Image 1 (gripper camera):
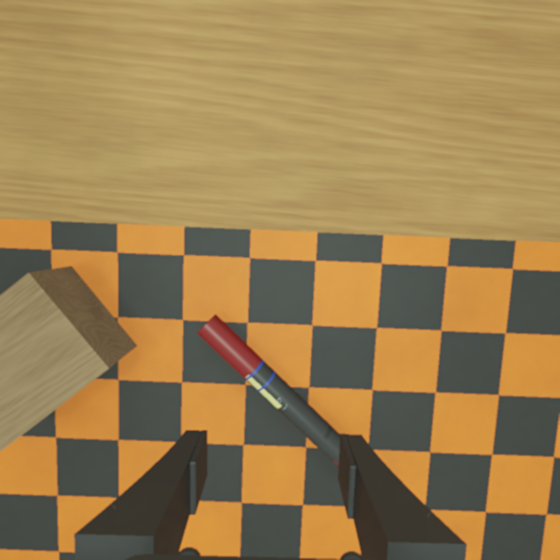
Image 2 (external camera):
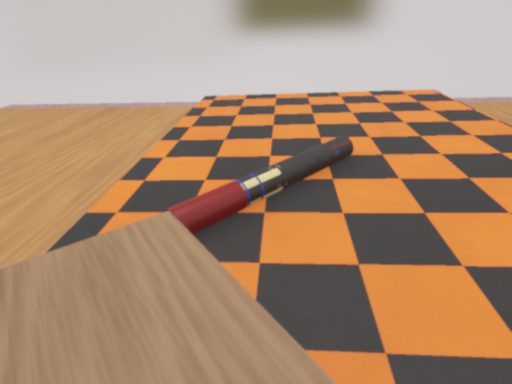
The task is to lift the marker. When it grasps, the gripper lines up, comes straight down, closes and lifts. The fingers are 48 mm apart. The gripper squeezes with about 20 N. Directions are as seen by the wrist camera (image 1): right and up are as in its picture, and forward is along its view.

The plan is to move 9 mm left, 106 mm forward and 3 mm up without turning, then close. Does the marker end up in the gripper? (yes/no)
yes

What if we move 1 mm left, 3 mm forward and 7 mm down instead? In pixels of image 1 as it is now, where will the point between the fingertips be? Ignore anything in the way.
[272, 469]

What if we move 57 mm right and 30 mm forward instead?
[404, 424]
